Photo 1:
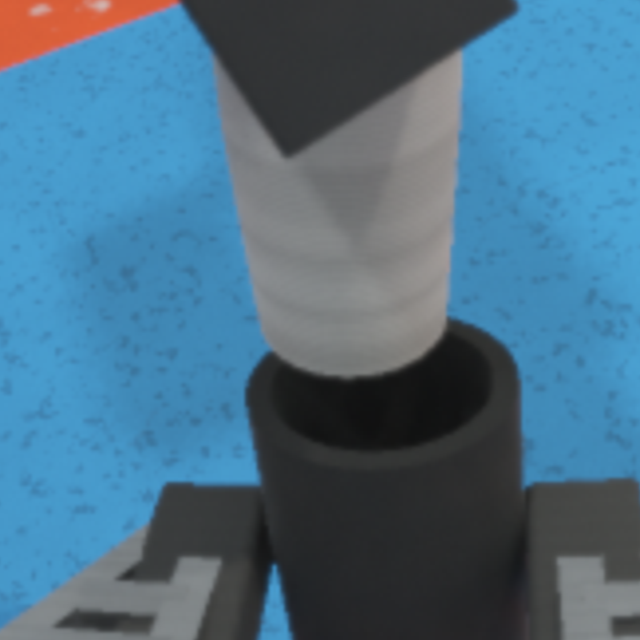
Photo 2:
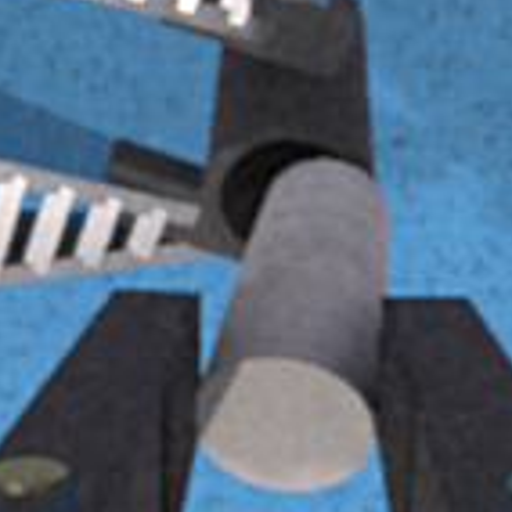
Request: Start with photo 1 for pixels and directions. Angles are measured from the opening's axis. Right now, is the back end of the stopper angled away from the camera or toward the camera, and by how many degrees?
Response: Toward the camera, 7 degrees
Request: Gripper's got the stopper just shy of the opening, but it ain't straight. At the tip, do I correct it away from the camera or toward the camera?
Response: Toward
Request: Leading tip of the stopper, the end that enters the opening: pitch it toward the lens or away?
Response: Toward the lens
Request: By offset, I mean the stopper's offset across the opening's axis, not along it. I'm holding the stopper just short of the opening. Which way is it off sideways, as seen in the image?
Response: Left.
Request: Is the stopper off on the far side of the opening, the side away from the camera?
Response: Yes
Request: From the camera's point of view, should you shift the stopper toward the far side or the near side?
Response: The near side
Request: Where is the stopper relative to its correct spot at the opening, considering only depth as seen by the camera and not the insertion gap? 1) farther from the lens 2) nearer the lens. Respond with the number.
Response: 1
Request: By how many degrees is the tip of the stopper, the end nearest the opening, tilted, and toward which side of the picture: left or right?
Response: 2° to the left
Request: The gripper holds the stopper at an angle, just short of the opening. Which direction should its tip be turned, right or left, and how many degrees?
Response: Right, 2 degrees
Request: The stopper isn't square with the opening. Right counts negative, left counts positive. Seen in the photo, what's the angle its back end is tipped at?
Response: -2°
